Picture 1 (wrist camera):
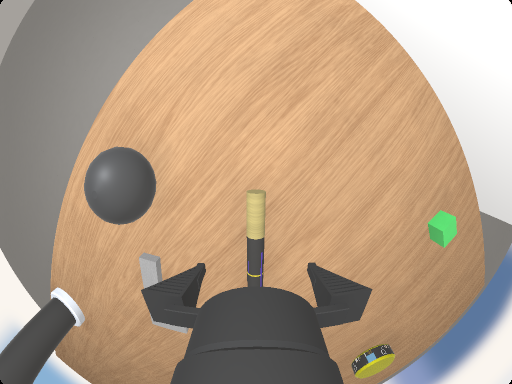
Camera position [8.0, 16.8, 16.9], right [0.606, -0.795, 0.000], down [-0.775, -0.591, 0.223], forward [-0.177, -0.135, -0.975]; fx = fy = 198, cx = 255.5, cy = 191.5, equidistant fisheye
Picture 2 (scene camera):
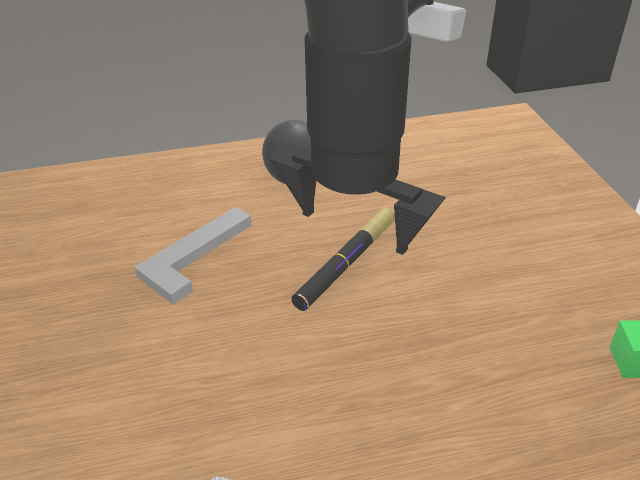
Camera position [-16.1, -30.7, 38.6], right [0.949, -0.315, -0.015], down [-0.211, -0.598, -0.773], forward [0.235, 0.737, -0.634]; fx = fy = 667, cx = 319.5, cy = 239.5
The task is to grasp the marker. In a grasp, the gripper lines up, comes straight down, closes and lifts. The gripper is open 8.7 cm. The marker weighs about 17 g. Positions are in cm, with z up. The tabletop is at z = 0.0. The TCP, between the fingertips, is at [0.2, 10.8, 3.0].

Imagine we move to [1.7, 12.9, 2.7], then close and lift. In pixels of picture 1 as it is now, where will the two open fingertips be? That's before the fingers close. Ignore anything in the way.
[194, 241] and [300, 241]

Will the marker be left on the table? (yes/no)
yes
